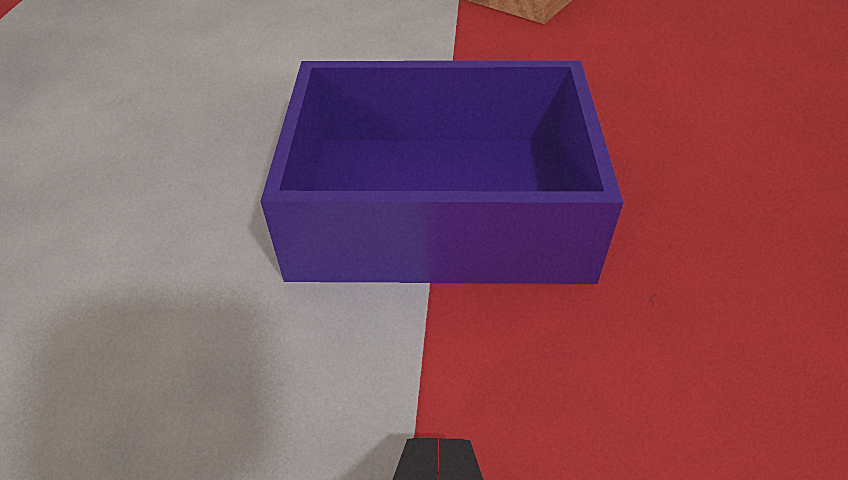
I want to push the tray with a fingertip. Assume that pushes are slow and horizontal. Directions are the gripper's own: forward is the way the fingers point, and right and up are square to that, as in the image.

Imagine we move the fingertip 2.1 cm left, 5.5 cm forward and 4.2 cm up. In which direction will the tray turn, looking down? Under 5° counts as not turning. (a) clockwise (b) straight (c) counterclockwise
a

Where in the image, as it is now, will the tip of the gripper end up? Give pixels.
[372, 220]

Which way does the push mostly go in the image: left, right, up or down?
up

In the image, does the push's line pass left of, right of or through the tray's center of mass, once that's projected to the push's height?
Left of it
